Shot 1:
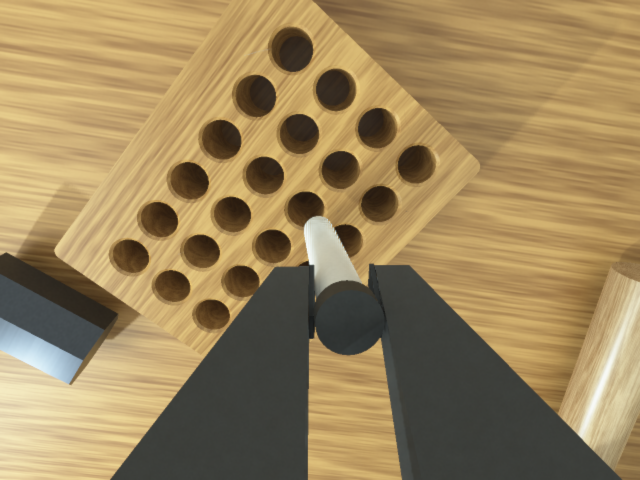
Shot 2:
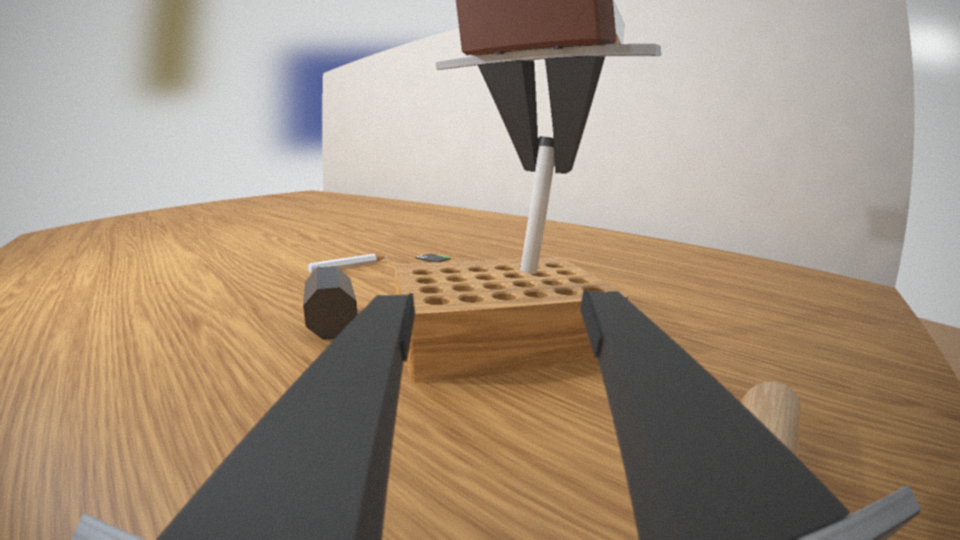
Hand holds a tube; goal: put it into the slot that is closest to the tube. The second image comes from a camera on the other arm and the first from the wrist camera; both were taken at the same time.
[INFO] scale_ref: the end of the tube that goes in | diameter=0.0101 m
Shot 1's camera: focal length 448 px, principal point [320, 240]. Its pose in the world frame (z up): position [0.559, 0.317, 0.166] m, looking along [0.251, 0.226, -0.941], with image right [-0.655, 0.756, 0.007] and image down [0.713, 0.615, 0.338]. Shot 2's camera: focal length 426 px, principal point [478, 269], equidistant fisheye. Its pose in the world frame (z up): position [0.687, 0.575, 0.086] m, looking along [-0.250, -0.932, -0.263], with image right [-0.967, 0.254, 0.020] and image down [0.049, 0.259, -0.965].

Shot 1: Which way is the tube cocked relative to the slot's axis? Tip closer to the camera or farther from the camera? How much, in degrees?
7 deg farther
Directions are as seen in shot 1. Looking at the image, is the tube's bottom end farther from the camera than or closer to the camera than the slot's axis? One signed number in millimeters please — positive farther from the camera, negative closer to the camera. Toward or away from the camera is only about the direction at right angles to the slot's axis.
4
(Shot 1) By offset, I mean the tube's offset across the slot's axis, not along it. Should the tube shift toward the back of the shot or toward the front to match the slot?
Toward the front
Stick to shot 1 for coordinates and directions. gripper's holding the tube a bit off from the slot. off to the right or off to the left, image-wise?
to the right
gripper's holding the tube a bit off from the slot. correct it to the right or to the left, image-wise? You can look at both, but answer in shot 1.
to the left
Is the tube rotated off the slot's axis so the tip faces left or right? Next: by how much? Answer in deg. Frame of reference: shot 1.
4 deg left
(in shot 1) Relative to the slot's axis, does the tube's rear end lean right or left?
Right
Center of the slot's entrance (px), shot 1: [305, 210]
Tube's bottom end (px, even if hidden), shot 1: [318, 230]
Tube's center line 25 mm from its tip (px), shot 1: [324, 247]
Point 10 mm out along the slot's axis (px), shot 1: [305, 218]
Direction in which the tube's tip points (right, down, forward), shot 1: [-0.07, -0.23, 0.97]
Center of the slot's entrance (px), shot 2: [524, 283]
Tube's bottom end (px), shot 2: [528, 271]
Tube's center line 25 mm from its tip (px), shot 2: [535, 230]
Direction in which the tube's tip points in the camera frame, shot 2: [-0.14, 0.97, 0.21]
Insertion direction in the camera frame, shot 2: [-0.02, 0.96, 0.26]
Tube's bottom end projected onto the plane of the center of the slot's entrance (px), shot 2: [527, 286]
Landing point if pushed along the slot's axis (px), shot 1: [318, 221]
